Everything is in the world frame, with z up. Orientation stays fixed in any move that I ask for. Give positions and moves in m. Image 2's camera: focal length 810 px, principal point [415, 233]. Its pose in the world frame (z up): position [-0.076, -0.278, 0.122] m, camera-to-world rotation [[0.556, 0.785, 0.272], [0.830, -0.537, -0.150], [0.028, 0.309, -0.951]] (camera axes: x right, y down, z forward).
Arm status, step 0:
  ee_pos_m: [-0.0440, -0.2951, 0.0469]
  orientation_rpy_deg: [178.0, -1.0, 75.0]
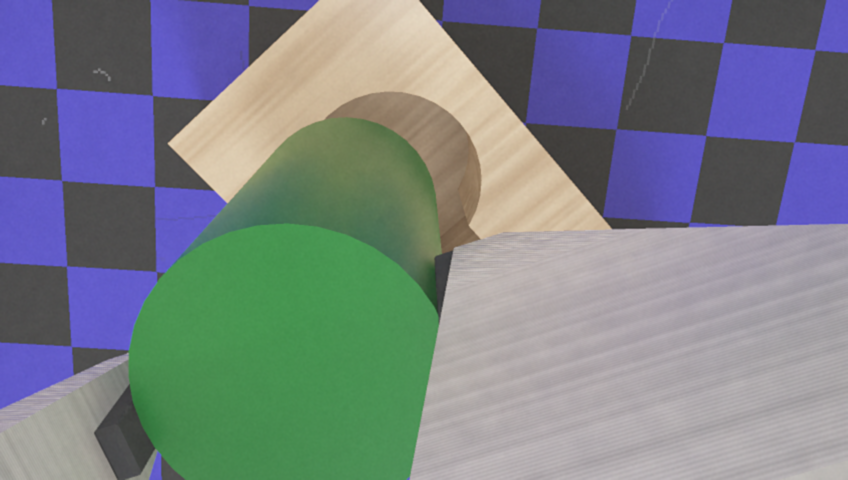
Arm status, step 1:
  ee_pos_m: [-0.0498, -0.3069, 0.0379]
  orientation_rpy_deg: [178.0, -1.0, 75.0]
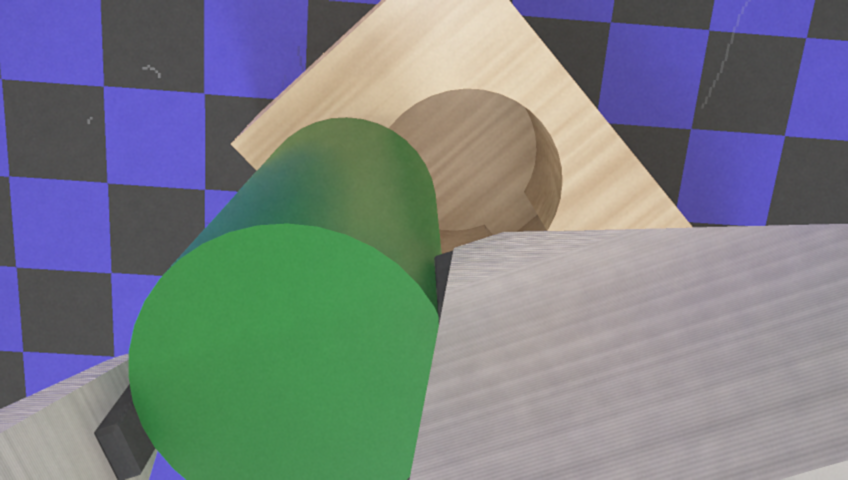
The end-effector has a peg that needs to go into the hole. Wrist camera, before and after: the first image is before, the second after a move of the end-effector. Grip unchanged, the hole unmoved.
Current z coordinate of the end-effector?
0.0379
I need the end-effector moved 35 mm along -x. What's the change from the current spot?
[-0.0350, 0.0000, 0.0000]
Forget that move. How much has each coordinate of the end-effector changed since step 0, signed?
[-0.0058, -0.0118, -0.0090]
